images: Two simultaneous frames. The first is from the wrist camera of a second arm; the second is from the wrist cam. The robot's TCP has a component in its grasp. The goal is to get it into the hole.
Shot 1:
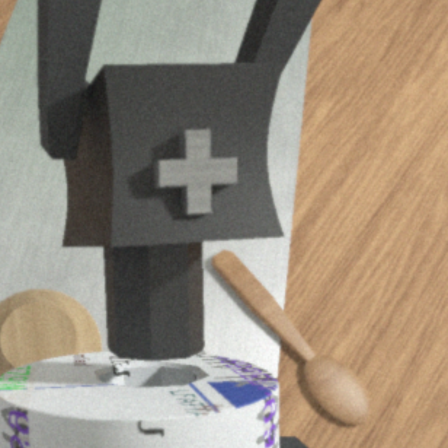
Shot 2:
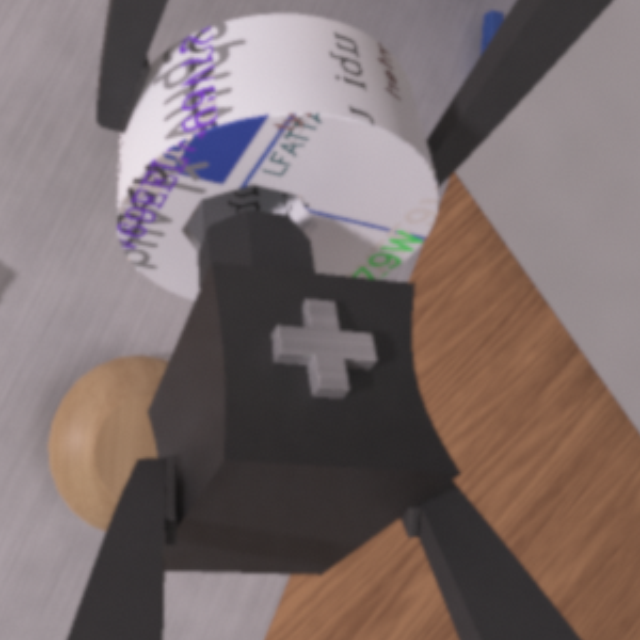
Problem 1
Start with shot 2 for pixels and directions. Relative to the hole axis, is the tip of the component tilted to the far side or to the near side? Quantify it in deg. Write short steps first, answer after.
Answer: Tip at (253, 242)
50 mm back along its center line: (280, 514)
If it were straight, that would be at (277, 515)
The difference has a component of 1.1 px to the near side
At about 2.04 px/mm, that's 1.1 / 2.04 = 0.5 mm
Its rear end leans asin(0.5 / 50) = 1° that way, so its tip points to the far side
Final answer: Far side, 1 deg
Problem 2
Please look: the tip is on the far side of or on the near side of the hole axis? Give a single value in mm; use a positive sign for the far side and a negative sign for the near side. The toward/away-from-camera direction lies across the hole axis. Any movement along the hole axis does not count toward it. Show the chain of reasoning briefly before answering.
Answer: Shot 2: tip at (253, 242), hole at (249, 228)
Shot 1: tip at (155, 351), hole at (149, 373)
Let g be the gap along the axis, d the offset away from shot 2's camera, and s the offset to the right in shot 2
s ≈ 0.4 mm
In shot 2 it looks 2.7 mm out along the axis: 0.8 g + 0.6 d = 2.7
In shot 1 it looks 1.3 mm across the axis (right is positive): -0.61 d - 0.79 s = 1.3
Solving: g = 5.4 mm, d = -2.6 mm
Final answer: -2.6
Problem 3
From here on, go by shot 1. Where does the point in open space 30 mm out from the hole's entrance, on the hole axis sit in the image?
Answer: (145, 238)
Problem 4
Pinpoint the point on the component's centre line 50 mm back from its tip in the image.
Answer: (147, 114)
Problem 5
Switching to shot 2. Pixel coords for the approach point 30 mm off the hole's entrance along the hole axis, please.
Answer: (262, 369)
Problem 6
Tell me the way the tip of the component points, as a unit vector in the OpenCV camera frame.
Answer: [-0.03, -0.81, 0.58]
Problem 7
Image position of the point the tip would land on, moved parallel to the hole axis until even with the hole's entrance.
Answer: (250, 219)
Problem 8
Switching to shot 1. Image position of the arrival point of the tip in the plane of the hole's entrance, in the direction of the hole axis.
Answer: (155, 375)
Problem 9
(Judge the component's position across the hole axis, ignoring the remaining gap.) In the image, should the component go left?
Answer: Yes
